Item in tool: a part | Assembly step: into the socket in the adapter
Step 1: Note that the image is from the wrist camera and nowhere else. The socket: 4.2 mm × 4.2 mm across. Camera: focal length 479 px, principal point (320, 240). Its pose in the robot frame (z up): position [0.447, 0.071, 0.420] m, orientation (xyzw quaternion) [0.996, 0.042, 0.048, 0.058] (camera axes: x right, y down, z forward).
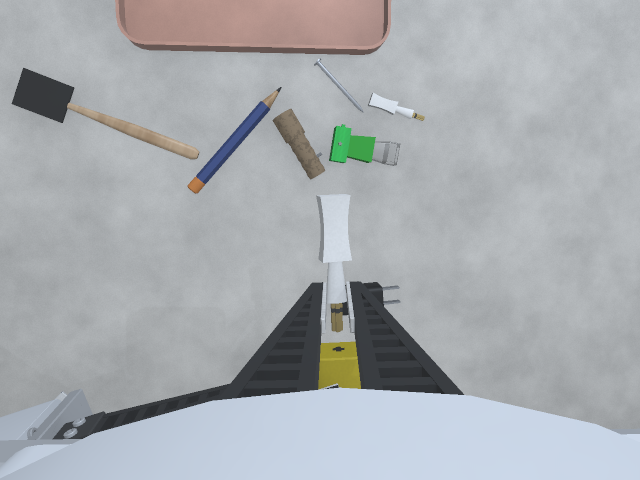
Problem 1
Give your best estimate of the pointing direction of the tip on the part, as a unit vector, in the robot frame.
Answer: [0.13, -0.99, -0.05]
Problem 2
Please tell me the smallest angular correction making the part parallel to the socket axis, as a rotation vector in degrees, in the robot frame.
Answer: [0, 0, 0]
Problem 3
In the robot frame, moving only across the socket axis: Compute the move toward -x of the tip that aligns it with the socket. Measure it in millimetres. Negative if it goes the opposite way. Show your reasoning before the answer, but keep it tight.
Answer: Move to the right ≈ 0.2 mm, along [0.99, 0.12, 0.12]
Move further from the camera ≈ -7.3 mm, along [0.11, 0.06, -0.99]
x: 0.2 × 0.99 + -7.3 × 0.11 = -0.6 mm
Answer: 0.6
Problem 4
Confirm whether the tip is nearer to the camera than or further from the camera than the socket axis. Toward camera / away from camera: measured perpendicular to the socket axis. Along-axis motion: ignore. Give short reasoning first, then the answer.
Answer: Tip at (337, 330), socket at (338, 349)
Gap along the axis ≈ 4.1 mm
Pushed straight in, it lands at (337, 341)
Its miss has a component of 7.9 px further from the camera
Scale that way ≈ 1.08 px/mm
Offset = 7.9 / 1.08 = 7.3 mm
Answer: Further
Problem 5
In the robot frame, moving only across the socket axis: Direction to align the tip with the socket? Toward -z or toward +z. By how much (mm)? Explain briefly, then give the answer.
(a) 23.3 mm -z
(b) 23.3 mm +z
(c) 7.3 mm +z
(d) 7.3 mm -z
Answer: Move to the right ≈ 0.2 mm, along [0.99, 0.12, 0.12]
Move further from the camera ≈ -7.3 mm, along [0.11, 0.06, -0.99]
z: 0.2 × 0.12 + -7.3 × -0.99 = 7.3 mm
Answer: c
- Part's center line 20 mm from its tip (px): (335, 276)
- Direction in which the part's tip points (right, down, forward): [0.04, 0.98, 0.17]
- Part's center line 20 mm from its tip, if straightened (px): (335, 276)
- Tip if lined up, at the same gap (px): (338, 337)
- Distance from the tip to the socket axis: 7.3 mm
